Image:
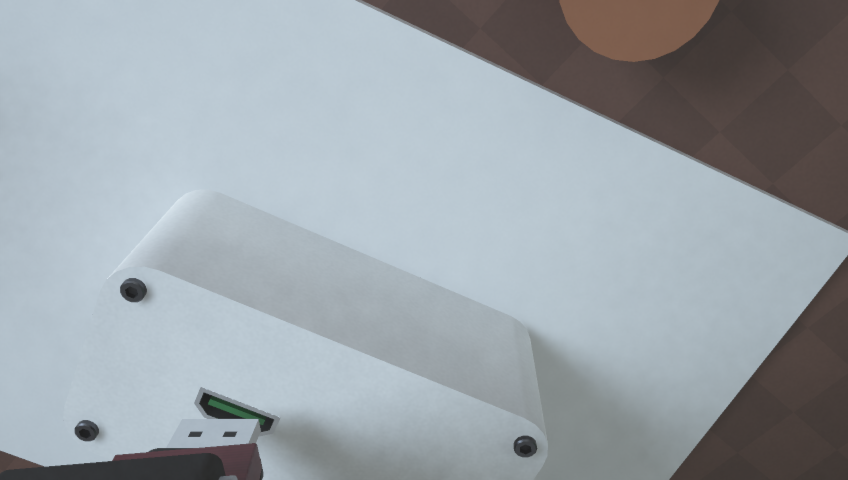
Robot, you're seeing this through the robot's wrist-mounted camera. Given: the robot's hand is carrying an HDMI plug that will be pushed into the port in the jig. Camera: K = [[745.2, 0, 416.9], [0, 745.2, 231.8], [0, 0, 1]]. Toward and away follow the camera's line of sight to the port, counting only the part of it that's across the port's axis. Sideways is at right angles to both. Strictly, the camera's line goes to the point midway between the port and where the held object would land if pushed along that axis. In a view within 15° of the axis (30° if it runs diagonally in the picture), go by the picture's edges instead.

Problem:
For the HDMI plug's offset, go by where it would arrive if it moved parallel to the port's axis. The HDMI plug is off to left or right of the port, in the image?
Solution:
Left
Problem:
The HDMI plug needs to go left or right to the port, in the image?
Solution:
Right
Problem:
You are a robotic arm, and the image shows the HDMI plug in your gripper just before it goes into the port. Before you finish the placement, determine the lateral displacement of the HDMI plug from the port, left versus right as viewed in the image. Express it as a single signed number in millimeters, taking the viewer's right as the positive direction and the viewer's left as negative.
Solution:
-1 mm
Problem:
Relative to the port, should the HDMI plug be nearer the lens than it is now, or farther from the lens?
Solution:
Farther
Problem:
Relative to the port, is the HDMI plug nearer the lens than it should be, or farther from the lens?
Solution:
Nearer
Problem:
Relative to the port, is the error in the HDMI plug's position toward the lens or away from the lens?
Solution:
Toward the lens
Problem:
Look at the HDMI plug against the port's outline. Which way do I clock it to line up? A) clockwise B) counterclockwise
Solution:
A
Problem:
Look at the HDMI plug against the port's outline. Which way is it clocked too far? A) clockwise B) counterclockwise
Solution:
B
